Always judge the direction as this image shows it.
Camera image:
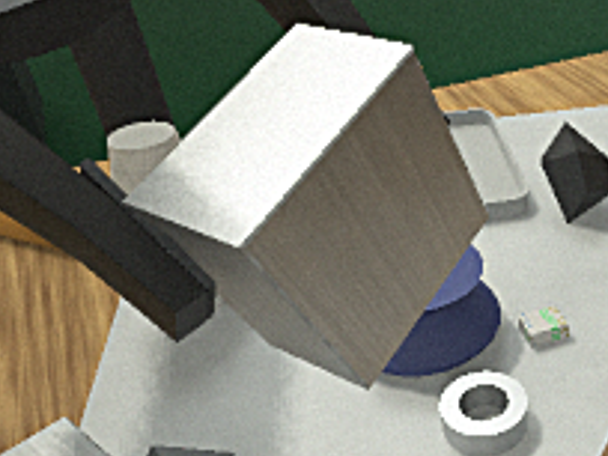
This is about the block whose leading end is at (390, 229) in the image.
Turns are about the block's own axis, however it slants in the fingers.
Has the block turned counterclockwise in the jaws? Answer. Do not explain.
Yes
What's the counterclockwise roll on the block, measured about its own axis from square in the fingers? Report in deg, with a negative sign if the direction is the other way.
15
